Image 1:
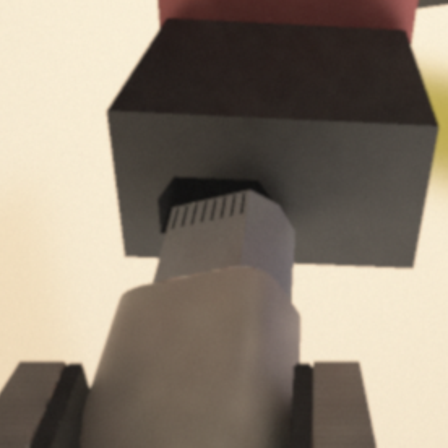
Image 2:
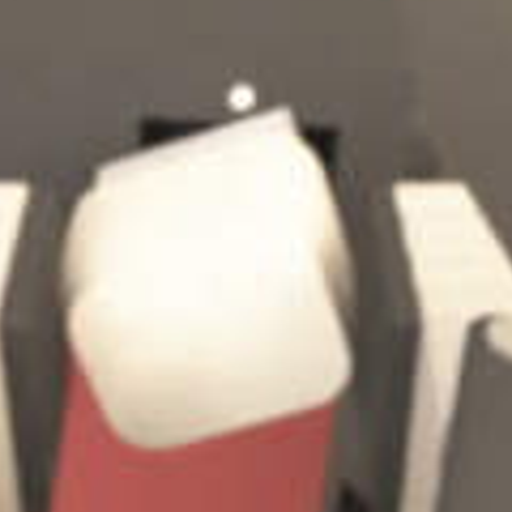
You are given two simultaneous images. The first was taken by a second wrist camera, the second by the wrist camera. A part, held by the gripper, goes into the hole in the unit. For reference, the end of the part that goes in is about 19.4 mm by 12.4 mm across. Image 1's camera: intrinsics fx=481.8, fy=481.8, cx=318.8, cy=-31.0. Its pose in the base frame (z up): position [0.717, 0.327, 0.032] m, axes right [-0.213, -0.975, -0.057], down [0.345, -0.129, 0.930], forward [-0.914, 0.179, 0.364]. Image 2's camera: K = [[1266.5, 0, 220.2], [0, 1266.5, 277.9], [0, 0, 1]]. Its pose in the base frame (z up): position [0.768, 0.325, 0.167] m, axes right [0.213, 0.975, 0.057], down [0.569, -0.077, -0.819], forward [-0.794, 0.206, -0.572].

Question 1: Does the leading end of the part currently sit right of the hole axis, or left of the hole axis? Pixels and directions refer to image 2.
Left

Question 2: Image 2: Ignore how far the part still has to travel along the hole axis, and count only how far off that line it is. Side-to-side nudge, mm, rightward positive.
2.3 mm

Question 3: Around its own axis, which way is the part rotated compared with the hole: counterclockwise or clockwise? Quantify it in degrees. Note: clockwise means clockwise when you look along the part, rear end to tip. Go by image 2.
22° counterclockwise

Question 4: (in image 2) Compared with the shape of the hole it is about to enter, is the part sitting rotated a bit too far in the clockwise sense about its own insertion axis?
No

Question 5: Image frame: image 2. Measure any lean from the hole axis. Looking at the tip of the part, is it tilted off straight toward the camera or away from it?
Away

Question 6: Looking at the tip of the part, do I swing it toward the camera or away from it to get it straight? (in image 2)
Toward

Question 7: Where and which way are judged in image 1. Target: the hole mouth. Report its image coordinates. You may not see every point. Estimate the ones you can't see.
(216, 207)

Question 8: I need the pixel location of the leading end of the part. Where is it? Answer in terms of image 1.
(227, 220)

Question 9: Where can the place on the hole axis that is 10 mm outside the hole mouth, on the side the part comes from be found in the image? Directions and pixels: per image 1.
(203, 261)

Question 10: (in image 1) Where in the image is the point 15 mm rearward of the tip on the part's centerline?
(210, 321)

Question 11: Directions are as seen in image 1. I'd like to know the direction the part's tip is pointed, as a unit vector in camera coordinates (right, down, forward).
[0.00, -0.50, 0.87]

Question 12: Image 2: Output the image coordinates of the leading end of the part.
(213, 192)

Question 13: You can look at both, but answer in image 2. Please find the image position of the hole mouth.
(235, 179)

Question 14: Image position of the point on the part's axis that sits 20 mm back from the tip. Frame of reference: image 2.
(211, 281)

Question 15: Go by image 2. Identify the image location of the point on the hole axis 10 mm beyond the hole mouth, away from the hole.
(237, 232)

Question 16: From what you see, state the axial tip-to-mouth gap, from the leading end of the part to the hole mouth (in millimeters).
2.5

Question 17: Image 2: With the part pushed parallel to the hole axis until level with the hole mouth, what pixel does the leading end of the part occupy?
(213, 179)

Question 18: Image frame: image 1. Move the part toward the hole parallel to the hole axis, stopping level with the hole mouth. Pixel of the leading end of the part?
(230, 207)
